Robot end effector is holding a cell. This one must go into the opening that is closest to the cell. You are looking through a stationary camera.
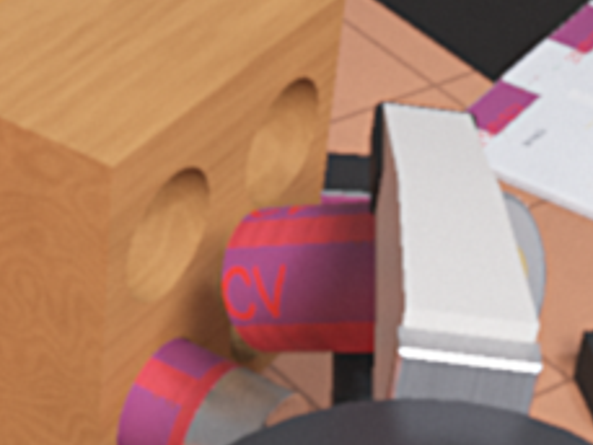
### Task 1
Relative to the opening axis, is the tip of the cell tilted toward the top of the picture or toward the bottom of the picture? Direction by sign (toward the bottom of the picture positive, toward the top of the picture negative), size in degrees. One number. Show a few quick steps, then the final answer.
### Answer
Tip at (267, 280)
20 mm back along its center line: (358, 276)
If it were straight, that would be at (364, 324)
The difference has a component of 40.6 px toward the top of the picture
At about 5.77 px/mm, that's 40.6 / 5.77 = 7.0 mm
Its tail end leans asin(7.0 / 20) = 20° that way, so its tip points toward the bottom of the picture
Final answer: +20

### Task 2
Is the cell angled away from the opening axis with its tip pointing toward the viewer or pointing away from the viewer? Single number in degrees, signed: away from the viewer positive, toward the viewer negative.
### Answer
+19
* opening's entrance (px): (168, 235)
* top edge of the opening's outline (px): (199, 167)
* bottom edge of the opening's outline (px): (139, 302)
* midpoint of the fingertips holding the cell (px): (401, 240)
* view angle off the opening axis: 65 deg
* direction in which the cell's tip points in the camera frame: [-0.79, 0.01, 0.62]
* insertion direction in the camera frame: [-0.85, -0.39, 0.36]
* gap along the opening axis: 21.5 mm
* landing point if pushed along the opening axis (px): (167, 236)
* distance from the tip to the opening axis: 0.4 mm
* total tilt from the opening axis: 28 deg
